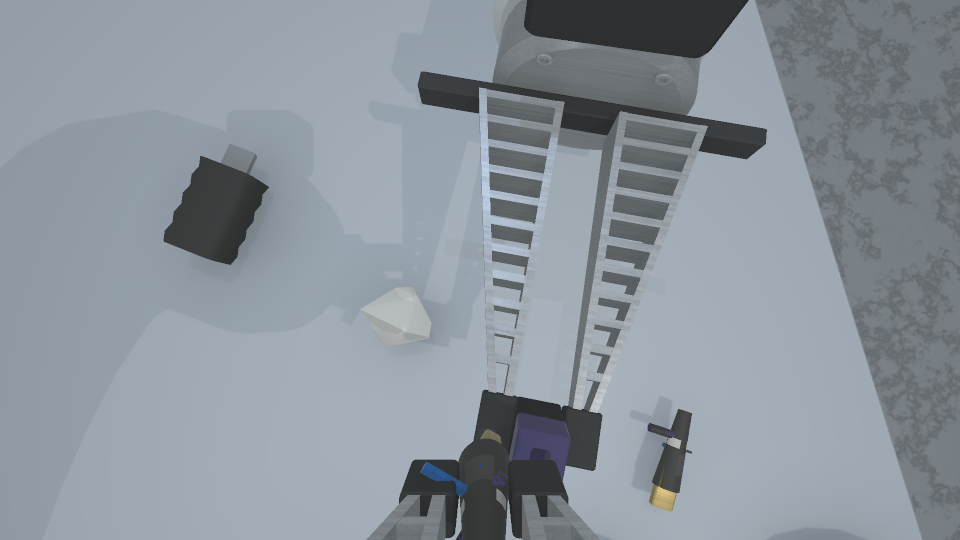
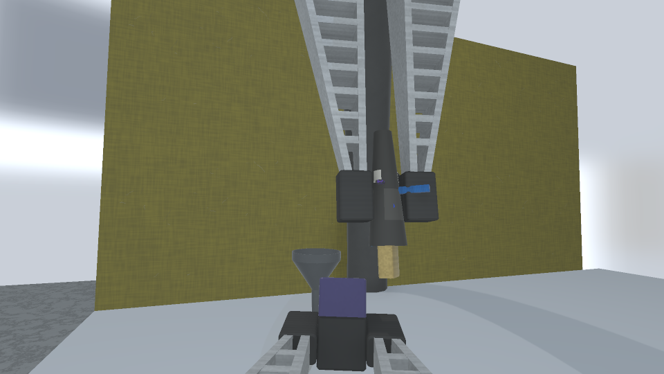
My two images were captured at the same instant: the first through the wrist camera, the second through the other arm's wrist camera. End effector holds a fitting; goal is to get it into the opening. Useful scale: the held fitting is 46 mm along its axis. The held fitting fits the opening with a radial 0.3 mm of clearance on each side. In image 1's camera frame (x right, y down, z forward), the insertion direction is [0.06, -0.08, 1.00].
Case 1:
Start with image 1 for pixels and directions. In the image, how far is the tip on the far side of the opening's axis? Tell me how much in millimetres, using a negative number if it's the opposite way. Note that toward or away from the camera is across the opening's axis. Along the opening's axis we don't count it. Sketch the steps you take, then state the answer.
Image 1: tip at (483, 449), opening at (537, 469)
Image 2: tip at (389, 277), opening at (342, 277)
Let g be the gap along the axis, d the offset away from image 1's camera, and s the offset to the right in image 1
s ≈ -13.5 mm
In image 1 it looks -5.8 mm out along the axis: 0.46 g + 0.88 d + 0.1 s = -5.8
In image 2 it looks 0.6 mm out along the axis: 1.0 g = 0.6
Solving: g = 0.6 mm, d = -5.4 mm
Final answer: -5.4

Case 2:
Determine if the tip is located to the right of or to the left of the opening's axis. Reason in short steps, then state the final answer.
Tip at (483, 449), opening at (537, 469)
Gap along the axis ≈ 0.6 mm
Pushed straight in, it lands at (484, 448)
Its miss has a component of 53.6 px left
Scale that way ≈ 3.98 px/mm
Offset = 53.6 / 3.98 = 13.5 mm
Final answer: Left

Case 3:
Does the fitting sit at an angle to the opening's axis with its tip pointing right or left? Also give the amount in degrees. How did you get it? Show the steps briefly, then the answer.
Tip at (483, 449)
30 mm back along its center line: (483, 512)
If it were straight, that would be at (475, 521)
The difference has a component of 8.5 px right
At about 5.3 px/mm, that's 8.5 / 5.3 = 1.6 mm
Its rear end leans asin(1.6 / 30) = 3° that way, so its tip points left
Final answer: Left, 3°

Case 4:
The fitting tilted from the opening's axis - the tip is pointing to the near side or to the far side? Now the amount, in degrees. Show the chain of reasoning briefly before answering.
If it were straight, the fitting would be seen about 25° from end-on
It's seen about 22° from end-on
Its rear end leans 25 - 22 = 3° to the near side, so its tip points to the far side
Final answer: Far side, 3°

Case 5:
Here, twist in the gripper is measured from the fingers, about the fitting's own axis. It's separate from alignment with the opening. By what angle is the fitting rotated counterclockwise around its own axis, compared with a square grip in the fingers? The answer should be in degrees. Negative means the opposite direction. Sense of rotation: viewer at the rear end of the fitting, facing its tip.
-31

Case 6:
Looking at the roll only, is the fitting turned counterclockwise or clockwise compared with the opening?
Clockwise

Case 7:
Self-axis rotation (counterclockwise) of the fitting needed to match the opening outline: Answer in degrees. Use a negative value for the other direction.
20
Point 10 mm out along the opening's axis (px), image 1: (540, 491)
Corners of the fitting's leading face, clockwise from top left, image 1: (486, 428), (501, 437), (481, 470), (466, 461)
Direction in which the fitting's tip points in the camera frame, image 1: [0.01, -0.02, 1.00]
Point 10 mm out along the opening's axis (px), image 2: (343, 245)
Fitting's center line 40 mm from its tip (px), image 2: (383, 151)
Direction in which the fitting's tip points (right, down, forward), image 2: [0.02, 0.98, -0.19]
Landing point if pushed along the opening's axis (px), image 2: (389, 279)
